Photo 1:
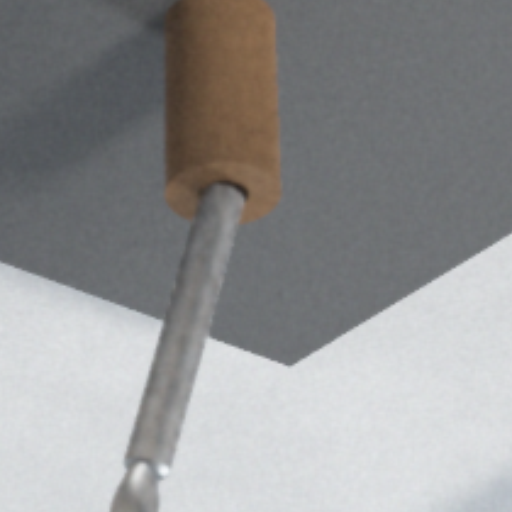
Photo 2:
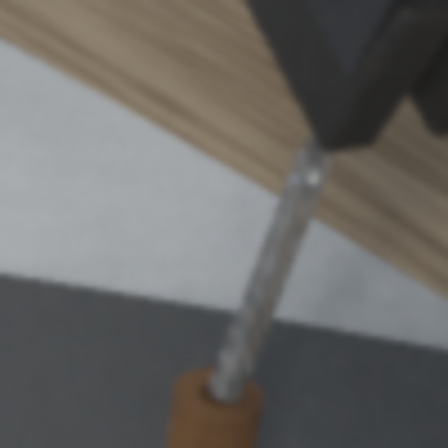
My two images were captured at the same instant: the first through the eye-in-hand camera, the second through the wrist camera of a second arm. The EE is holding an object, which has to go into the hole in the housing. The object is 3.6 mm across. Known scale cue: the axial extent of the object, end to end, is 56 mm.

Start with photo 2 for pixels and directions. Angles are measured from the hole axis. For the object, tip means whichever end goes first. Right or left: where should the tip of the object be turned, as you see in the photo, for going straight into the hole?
right
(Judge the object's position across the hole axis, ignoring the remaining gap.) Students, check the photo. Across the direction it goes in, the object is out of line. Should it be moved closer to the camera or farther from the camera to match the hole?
Farther
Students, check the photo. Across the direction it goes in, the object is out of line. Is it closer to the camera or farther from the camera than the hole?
Closer
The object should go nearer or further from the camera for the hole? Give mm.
Further, 1 mm.
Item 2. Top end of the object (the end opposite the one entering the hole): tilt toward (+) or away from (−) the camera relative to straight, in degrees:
-9°
